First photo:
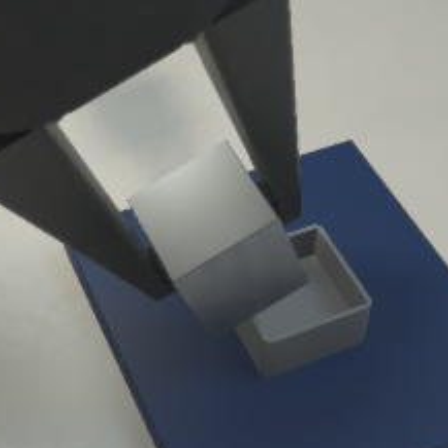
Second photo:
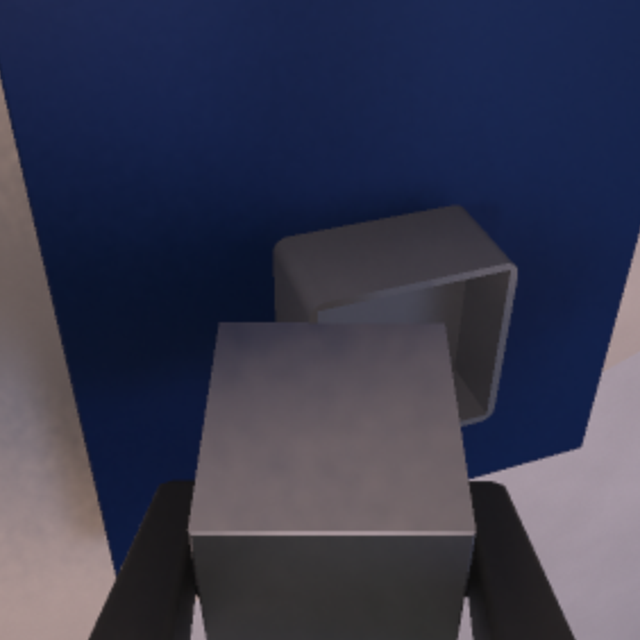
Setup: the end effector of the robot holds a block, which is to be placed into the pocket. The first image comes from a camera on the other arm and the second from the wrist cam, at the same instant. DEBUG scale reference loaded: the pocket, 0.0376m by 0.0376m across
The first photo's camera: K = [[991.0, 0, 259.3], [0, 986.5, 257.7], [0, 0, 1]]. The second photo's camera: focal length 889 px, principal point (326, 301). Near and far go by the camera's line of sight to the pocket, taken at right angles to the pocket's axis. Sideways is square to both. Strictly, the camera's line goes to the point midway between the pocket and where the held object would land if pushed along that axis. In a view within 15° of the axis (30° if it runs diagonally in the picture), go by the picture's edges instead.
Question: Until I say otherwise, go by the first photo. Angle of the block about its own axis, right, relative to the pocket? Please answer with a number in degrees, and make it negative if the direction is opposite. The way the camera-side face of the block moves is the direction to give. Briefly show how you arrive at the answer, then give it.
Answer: Across its leading end, its midline runs from (192, 299) to (283, 244)
Matched to the pocket, that would run from (192, 298) to (283, 245)
So it's rolled about 1° right
Final answer: 1
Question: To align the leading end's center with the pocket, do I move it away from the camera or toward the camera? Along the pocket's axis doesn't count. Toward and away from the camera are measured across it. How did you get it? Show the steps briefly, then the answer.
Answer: The first photo: leading end at (238, 271), pocket at (294, 280)
The second photo: leading end at (331, 400), pocket at (410, 368)
Let g be the gap along the axis, d the offset away from the first photo's camera, and s the offset to the right in the first photo
s ≈ -19.3 mm
In the first photo it looks 1.0 mm out along the axis: 0.63 g + 0.78 d + 0.04 s = 1.0
In the second photo it looks -2.5 mm out along the axis: 0.75 g - 0.37 d + 0.55 s = -2.5
Solving: g = 8.5 mm, d = -4.6 mm
Final answer: Away
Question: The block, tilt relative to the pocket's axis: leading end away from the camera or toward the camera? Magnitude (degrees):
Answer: Away, 11°
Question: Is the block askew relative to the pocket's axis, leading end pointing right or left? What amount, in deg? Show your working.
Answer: Leading end at (238, 271)
30 mm back along its center line: (211, 226)
If it were straight, that would be at (240, 211)
The difference has a component of 27.6 px left
At about 3.21 px/mm, that's 27.6 / 3.21 = 8.6 mm
Its rear end leans asin(8.6 / 30) = 17° that way, so its leading end points right
Final answer: Right, 17°
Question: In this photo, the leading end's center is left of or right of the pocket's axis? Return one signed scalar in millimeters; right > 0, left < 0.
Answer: -19.3
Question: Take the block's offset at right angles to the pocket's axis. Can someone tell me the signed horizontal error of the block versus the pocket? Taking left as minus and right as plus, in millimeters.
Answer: -19.3 mm
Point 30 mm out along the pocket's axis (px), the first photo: (300, 223)
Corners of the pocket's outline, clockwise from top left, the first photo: (222, 259), (317, 227), (368, 302), (269, 339)
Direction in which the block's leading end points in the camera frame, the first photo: [0.26, 0.48, 0.84]
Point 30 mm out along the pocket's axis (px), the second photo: (483, 483)
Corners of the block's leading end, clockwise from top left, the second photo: (222, 323), (441, 323), (426, 467), (236, 466)
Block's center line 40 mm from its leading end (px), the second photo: (331, 606)
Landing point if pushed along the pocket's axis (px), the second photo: (316, 369)
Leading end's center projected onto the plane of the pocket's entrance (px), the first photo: (237, 287)
